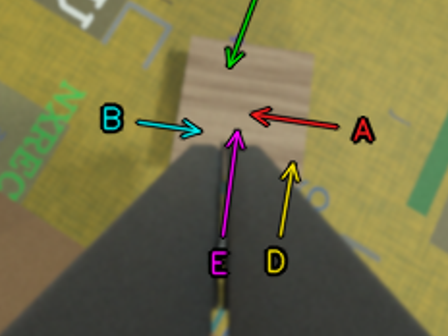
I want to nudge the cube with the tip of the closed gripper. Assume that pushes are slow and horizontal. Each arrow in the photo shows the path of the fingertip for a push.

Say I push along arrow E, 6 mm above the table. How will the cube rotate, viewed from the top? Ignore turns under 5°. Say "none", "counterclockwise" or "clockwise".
none

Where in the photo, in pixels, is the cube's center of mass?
(242, 111)
